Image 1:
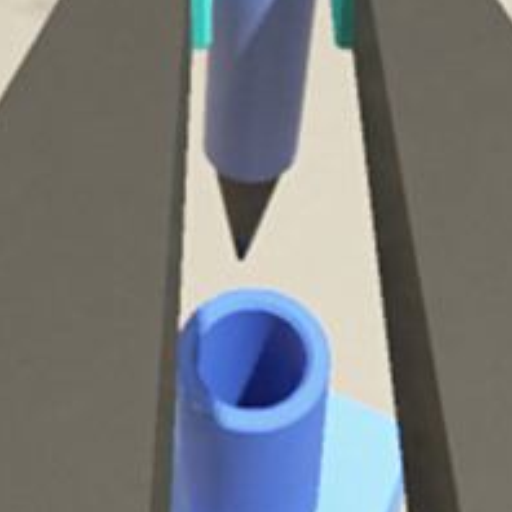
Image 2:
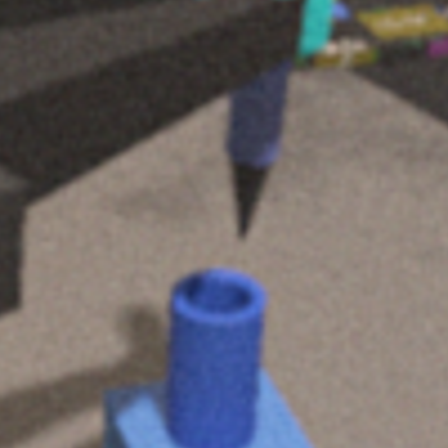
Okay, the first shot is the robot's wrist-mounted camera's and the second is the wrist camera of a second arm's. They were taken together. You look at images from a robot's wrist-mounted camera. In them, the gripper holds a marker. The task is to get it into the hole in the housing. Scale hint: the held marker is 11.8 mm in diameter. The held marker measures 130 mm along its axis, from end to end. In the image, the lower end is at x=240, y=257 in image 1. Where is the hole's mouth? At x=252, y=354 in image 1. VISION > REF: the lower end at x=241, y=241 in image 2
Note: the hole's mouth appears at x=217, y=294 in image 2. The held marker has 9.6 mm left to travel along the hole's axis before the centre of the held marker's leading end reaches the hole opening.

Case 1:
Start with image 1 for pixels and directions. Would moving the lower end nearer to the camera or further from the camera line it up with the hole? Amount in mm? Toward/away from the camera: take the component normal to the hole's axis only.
8.3 mm nearer
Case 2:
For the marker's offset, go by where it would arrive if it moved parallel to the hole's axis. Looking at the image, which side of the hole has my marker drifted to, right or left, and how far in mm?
Left, 1.7 mm
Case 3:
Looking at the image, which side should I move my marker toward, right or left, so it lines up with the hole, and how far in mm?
Right, 1.7 mm
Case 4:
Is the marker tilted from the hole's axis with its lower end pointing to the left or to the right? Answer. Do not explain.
left
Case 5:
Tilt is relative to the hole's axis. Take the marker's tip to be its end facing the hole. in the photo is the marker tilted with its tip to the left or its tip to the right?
left
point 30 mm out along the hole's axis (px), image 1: x=254, y=212
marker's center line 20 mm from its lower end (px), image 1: x=249, y=159
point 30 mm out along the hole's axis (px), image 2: x=224, y=173
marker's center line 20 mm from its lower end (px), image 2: x=250, y=162
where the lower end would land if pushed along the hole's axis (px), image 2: x=239, y=278
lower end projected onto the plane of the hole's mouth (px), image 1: x=240, y=299
